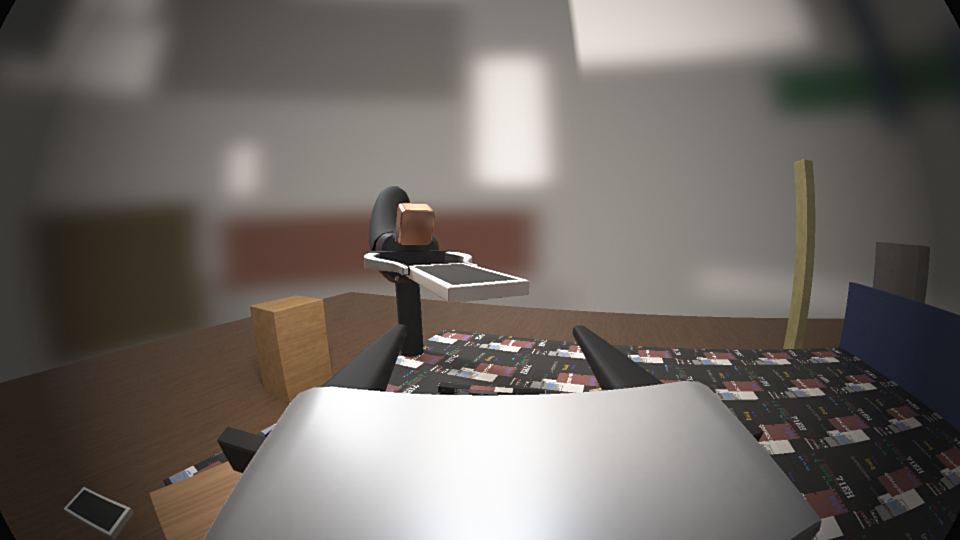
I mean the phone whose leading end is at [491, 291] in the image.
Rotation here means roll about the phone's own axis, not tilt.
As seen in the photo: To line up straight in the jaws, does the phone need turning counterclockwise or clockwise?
Clockwise
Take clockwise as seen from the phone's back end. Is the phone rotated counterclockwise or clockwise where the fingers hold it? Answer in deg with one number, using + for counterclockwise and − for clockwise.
-1.7
